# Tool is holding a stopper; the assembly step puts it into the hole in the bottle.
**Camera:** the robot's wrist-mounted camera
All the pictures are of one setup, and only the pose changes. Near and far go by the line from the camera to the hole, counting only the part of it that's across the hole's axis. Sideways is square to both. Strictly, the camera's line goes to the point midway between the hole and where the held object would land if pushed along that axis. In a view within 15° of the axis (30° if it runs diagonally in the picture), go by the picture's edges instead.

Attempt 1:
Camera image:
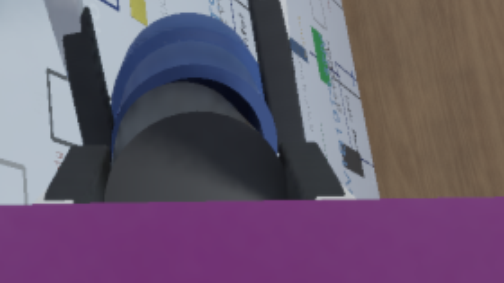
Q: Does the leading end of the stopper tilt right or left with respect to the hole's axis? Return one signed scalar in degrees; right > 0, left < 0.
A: -3.3
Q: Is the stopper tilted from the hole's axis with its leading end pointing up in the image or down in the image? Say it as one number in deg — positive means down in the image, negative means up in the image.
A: 0.1
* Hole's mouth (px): (194, 146)
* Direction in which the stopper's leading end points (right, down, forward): [-0.10, -0.11, 0.99]
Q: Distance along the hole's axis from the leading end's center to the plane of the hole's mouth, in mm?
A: Unclear when looking along the axis: roughly 0 to 5 mm. A look from the side would help.

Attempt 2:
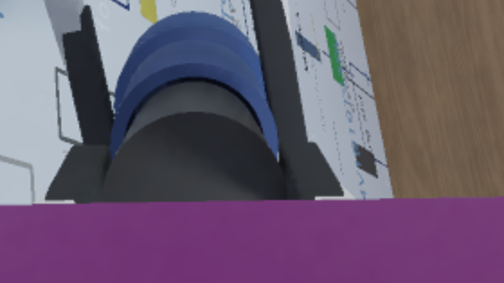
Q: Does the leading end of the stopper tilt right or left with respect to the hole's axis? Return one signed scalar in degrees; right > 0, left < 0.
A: 0.0
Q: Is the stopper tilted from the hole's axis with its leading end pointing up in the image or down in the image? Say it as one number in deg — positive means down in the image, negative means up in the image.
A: 0.0
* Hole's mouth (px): (194, 146)
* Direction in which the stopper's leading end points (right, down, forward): [-0.02, -0.11, 0.99]
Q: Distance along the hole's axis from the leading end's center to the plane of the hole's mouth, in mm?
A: Unclear when looking along the axis: roughly 0 to 4 mm. A look from the side would help.

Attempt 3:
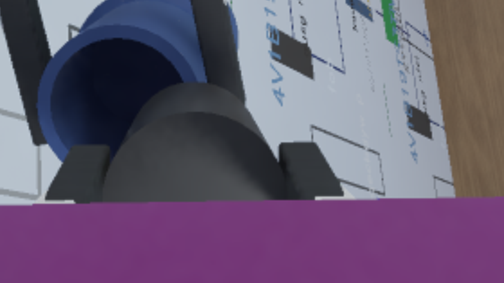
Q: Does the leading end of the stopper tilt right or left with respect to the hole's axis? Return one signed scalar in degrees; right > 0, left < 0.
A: -3.7
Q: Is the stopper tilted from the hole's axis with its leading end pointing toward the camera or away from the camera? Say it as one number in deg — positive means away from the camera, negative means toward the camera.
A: 5.0
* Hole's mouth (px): (119, 107)
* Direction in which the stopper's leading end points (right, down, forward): [-0.02, -0.11, 0.99]
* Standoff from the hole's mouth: 1.7 mm

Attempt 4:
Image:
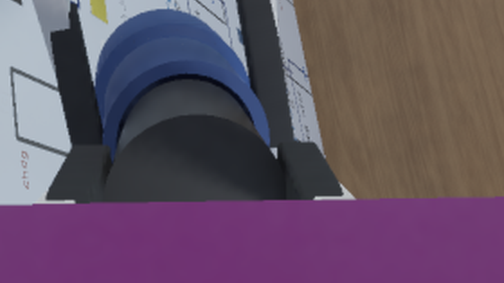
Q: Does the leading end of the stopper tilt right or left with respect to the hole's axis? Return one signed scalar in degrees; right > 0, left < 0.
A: 2.3
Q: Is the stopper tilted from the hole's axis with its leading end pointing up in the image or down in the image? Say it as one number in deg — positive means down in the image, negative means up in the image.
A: -1.1
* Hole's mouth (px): (186, 143)
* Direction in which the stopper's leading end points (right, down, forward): [-0.06, -0.14, 0.99]
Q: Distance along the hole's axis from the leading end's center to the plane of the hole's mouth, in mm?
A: Unclear when looking along the axis: roughly 0 to 4 mm. A look from the side would help.

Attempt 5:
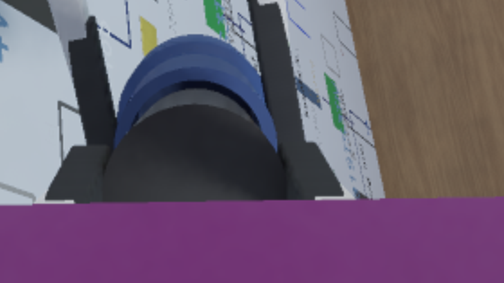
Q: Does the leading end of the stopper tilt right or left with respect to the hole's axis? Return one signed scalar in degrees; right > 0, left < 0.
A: 0.4
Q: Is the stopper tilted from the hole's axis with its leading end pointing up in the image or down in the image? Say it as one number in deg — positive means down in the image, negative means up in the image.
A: 0.0
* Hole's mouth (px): (195, 148)
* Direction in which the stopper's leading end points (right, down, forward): [-0.01, -0.05, 1.00]
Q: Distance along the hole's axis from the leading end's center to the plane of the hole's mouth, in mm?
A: Unclear when looking along the axis: roughly 0 to 10 mm. A look from the side would help.

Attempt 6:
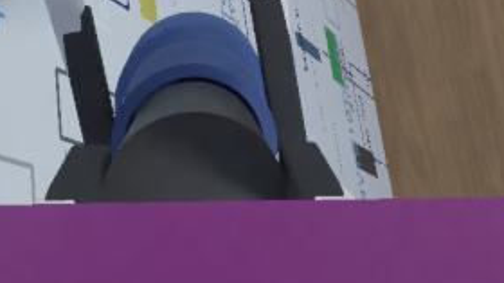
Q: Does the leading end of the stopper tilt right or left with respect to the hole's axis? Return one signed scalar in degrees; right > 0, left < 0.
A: 0.0
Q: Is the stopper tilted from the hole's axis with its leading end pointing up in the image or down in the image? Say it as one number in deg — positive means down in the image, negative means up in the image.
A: 0.0
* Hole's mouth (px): (194, 146)
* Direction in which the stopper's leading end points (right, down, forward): [-0.02, -0.11, 0.99]
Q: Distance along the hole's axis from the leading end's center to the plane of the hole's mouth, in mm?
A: Unclear when looking along the axis: roughly 0 to 5 mm. A look from the side would help.

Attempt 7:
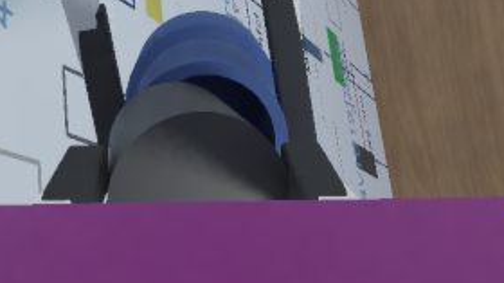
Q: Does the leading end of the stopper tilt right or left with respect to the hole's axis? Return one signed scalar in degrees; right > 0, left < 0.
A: -6.9
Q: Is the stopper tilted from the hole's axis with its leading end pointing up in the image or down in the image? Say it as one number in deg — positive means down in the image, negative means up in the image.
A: 0.1
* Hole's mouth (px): (206, 142)
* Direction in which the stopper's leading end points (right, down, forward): [-0.14, -0.11, 0.98]
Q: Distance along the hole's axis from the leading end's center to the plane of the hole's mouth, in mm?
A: Unclear when looking along the axis: roughly 0 to 9 mm. A look from the side would help.

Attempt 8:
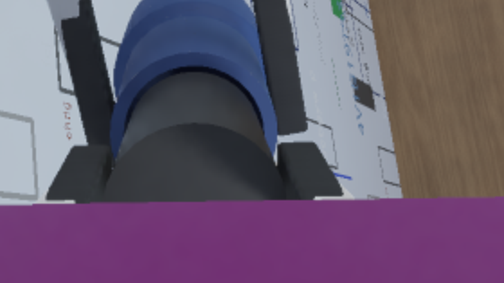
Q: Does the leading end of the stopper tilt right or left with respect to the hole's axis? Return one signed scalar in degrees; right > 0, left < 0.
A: -0.1
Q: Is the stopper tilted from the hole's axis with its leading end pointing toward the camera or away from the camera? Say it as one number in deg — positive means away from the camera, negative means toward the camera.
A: -0.2
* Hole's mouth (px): (194, 134)
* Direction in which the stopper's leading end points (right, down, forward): [-0.02, -0.20, 0.98]
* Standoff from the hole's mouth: 1.1 mm
